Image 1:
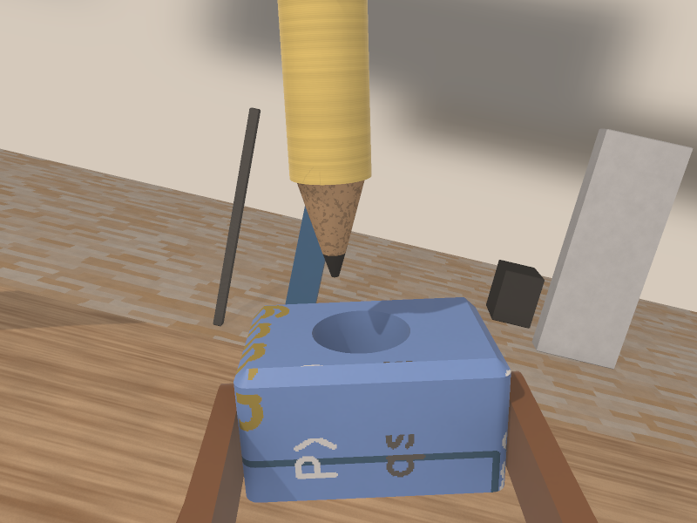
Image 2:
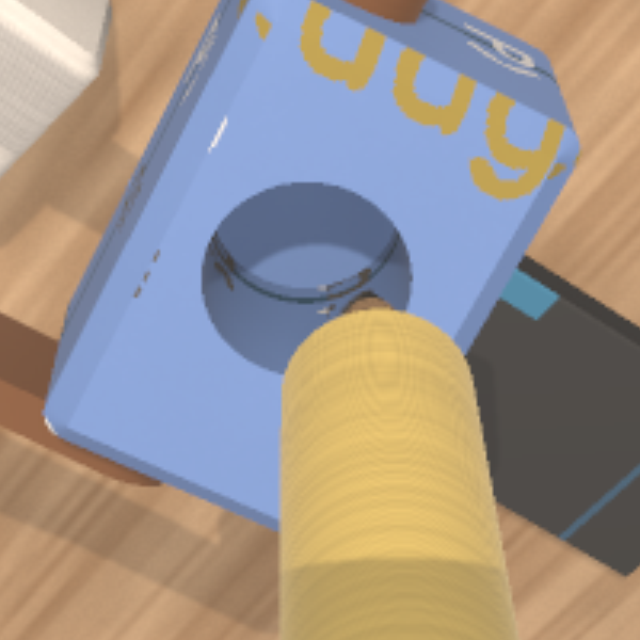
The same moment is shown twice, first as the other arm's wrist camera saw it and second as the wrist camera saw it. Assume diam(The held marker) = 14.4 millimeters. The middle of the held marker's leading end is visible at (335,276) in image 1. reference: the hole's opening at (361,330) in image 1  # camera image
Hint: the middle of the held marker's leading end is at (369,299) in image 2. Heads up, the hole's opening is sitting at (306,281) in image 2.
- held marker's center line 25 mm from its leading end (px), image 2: (381,436)
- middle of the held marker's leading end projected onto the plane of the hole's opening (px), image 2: (365,255)
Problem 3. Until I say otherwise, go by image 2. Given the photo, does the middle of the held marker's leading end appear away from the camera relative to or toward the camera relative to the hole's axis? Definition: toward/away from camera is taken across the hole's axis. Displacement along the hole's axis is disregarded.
toward
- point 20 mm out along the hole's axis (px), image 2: (308,380)
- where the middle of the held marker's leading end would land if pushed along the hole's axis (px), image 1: (337,323)
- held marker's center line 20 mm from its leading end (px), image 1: (330,168)
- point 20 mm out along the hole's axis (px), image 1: (357,226)
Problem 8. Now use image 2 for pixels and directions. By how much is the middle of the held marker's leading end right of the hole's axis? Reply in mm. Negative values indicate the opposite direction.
5.2
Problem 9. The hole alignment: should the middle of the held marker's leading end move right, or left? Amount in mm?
5.2 mm left
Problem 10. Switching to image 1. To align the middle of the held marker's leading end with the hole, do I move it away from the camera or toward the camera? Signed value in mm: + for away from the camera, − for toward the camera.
-3.4
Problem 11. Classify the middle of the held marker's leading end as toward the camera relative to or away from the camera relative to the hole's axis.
away
